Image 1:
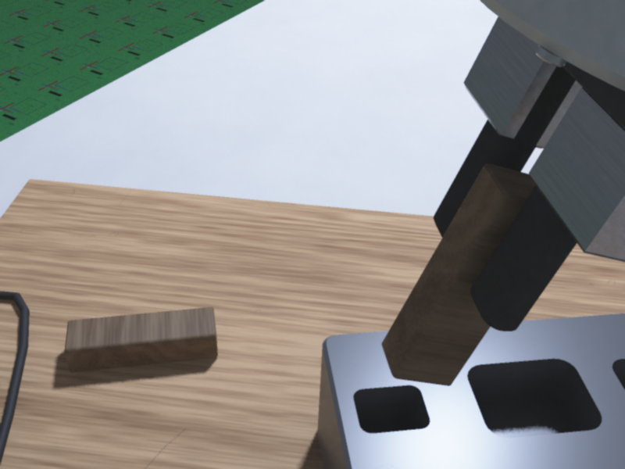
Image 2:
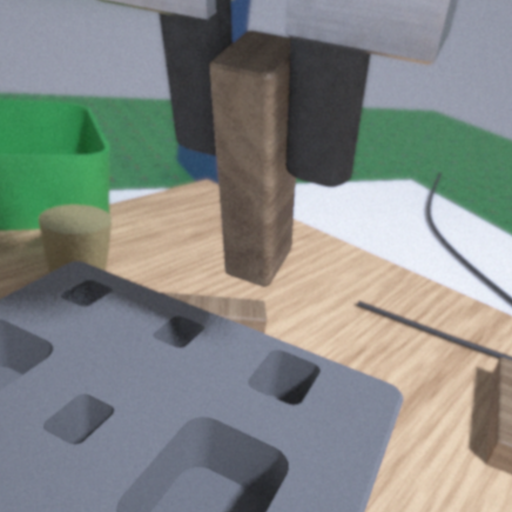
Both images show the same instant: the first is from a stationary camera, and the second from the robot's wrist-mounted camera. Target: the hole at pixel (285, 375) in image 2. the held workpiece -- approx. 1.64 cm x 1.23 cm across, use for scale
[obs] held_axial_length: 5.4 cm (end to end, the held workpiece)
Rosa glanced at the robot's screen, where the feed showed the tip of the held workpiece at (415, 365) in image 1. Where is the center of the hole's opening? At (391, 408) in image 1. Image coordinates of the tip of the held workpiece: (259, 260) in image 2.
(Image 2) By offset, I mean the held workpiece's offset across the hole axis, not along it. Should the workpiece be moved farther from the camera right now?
No

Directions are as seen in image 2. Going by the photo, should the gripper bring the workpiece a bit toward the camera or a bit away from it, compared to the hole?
A bit toward the camera, 4 mm.

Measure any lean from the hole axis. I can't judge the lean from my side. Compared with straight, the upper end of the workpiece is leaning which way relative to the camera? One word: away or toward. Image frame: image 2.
toward

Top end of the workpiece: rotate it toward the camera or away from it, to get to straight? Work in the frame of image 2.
Away

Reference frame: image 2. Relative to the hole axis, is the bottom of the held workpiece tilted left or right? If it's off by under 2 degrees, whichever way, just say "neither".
Right

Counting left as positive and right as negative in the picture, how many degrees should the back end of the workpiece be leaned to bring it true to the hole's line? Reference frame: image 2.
-5°

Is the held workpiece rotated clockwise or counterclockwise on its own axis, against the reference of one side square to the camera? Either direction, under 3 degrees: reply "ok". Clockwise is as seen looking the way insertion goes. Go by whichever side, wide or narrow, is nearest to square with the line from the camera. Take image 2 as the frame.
Clockwise

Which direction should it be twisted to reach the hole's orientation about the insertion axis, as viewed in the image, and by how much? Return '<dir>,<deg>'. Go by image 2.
clockwise,2
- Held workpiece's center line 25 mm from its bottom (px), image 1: (463, 288)
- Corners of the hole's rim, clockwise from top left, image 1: (351, 389), (418, 384), (433, 428), (361, 434)
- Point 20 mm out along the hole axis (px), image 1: (398, 359)
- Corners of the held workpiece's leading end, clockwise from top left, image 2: (252, 235), (290, 247), (266, 288), (225, 273)
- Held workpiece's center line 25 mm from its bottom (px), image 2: (258, 180)
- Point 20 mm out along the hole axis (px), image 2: (297, 315)
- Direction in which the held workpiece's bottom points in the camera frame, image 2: [0.00, 0.68, 0.73]
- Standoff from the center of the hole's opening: 32 mm
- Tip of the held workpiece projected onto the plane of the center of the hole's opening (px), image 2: (244, 358)
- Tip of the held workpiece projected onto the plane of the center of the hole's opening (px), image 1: (401, 446)

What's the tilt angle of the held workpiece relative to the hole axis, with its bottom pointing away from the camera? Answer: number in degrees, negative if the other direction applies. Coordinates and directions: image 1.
-8

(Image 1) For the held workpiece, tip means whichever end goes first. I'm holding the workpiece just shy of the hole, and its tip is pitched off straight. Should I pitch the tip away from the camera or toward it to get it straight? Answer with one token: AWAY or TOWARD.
AWAY
